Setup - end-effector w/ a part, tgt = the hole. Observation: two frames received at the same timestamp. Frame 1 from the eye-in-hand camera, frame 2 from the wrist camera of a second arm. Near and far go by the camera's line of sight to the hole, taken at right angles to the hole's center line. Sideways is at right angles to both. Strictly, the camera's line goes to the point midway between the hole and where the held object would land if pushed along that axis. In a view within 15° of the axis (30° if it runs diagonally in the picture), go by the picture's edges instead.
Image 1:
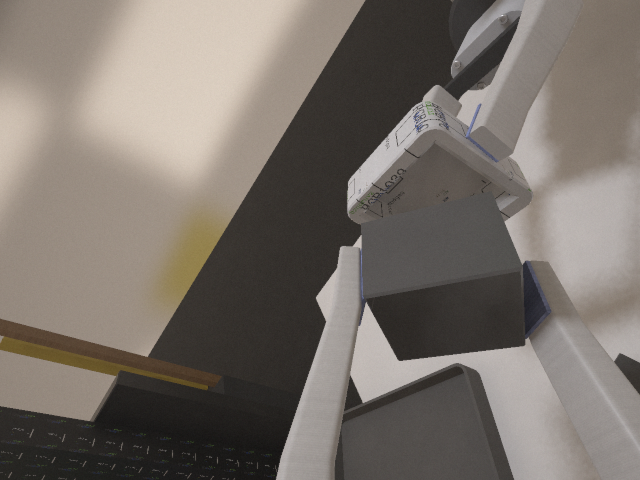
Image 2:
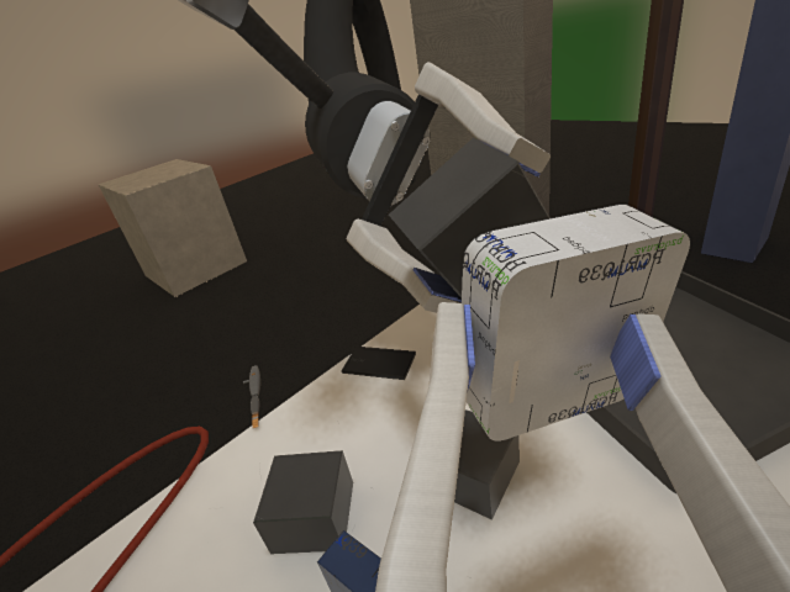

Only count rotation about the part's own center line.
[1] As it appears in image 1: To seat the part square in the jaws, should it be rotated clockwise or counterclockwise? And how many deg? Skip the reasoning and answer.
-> 25° clockwise
